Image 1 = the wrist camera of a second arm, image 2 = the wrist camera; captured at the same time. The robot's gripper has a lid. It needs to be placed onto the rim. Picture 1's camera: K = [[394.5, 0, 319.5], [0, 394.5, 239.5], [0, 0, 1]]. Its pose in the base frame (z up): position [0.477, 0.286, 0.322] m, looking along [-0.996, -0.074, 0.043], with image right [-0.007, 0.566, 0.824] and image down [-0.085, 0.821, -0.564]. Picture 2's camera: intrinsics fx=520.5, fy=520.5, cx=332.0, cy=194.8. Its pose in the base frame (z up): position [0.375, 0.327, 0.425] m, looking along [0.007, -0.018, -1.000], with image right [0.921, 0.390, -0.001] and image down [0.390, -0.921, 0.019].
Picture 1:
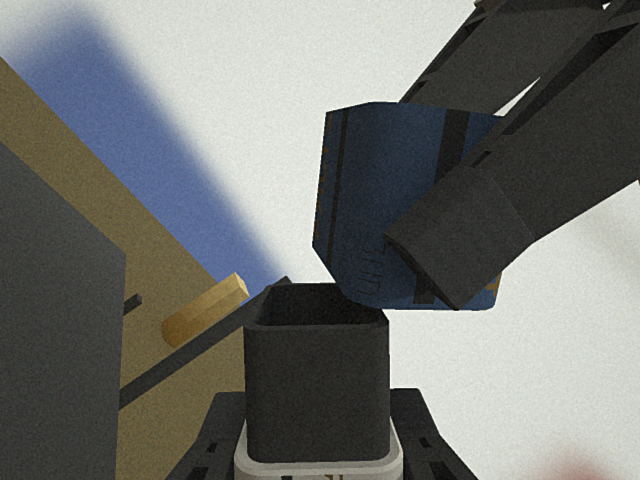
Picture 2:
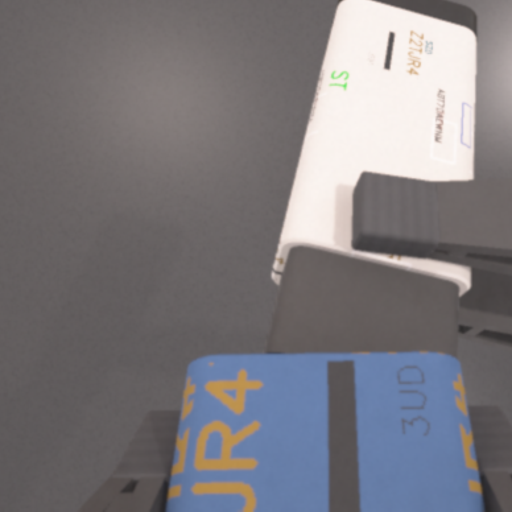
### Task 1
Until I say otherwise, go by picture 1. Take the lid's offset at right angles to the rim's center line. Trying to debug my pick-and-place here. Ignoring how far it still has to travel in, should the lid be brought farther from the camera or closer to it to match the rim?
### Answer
Closer

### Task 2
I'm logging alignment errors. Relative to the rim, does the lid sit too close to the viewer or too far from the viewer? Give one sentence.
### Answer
It sits too far from the viewer.

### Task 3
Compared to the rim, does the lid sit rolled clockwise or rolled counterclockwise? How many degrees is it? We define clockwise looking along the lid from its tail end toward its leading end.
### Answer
Counterclockwise, 11°

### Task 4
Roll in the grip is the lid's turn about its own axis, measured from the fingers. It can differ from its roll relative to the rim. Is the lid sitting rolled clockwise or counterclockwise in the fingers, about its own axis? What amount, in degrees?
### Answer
0°

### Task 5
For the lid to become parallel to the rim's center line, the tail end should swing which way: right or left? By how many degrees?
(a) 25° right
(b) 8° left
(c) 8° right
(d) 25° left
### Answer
b

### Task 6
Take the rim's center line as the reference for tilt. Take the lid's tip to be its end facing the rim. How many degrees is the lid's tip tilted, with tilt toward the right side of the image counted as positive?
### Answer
-8°

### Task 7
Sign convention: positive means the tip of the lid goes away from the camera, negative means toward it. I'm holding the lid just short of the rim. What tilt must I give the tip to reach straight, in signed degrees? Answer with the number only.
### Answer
-8

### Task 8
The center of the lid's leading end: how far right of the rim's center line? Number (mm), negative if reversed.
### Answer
15.8

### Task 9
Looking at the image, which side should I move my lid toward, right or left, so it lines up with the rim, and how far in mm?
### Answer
Left, 15.8 mm
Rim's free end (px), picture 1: (316, 300)
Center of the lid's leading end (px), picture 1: (389, 270)
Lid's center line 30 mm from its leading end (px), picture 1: (410, 134)
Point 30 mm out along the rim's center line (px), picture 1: (313, 154)
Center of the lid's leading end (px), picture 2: (324, 383)
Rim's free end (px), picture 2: (351, 383)
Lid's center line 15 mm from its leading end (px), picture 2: (325, 481)
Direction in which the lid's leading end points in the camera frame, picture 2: [-0.02, -0.79, 0.61]
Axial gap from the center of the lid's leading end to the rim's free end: 4.8 mm
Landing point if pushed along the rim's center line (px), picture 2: (329, 356)
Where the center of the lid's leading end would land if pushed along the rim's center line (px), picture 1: (389, 290)
